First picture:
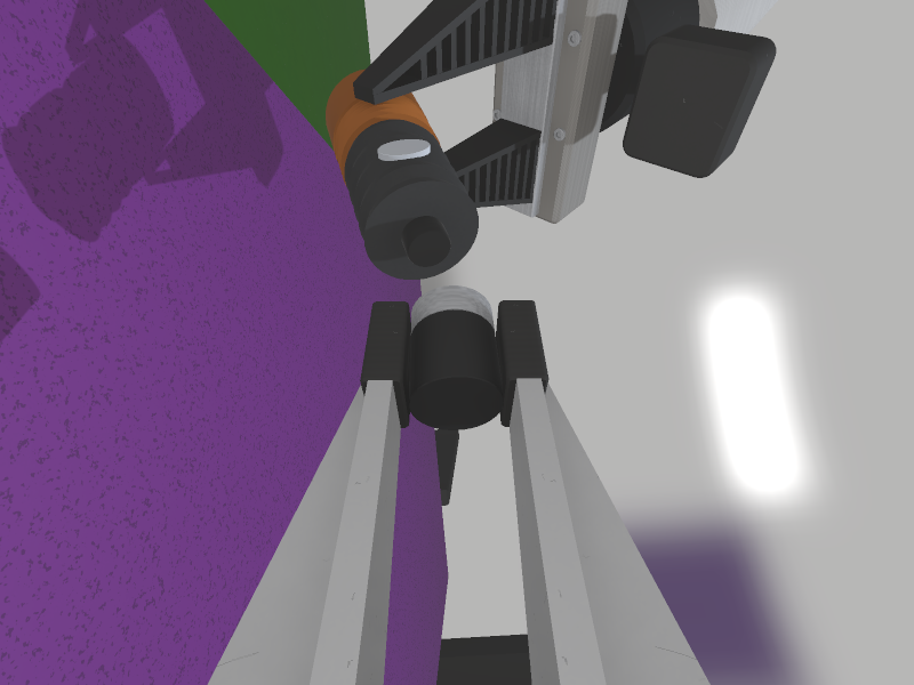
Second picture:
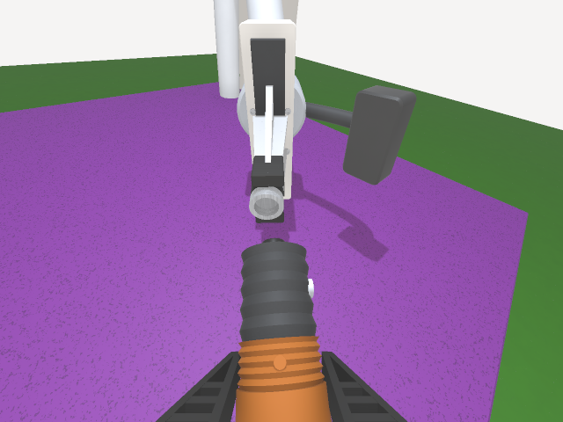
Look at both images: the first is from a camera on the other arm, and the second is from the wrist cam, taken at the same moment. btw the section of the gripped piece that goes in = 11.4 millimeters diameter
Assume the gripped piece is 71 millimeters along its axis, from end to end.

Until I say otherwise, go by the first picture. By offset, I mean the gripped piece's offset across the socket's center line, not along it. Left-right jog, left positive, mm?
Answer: -5 mm

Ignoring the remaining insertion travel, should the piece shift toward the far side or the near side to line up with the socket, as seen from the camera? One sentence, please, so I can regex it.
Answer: It should shift toward the far side.

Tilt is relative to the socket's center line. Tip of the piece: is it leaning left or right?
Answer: Right.

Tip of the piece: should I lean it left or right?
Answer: Left.

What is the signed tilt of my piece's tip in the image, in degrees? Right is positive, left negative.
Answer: 15°

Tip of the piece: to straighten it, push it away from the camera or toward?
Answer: Toward
